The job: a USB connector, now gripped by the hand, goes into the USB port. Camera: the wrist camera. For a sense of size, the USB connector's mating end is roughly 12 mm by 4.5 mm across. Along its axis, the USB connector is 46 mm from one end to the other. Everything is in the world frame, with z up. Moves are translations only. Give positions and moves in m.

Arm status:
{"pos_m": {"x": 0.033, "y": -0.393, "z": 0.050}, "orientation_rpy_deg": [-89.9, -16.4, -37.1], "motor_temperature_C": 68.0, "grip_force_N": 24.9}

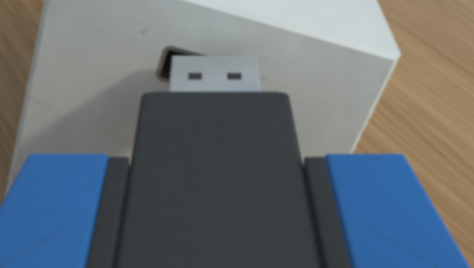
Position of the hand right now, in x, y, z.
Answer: {"x": 0.033, "y": -0.393, "z": 0.050}
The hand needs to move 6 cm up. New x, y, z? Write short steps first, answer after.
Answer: Now at {"x": 0.033, "y": -0.393, "z": 0.050}
Move by {"x": 0.000, "y": 0.000, "z": 0.060}
x: 0.033 + 0.000 = 0.033
y: -0.393 + 0.000 = -0.393
z: 0.050 + 0.060 = 0.110
Final answer: {"x": 0.033, "y": -0.393, "z": 0.110}
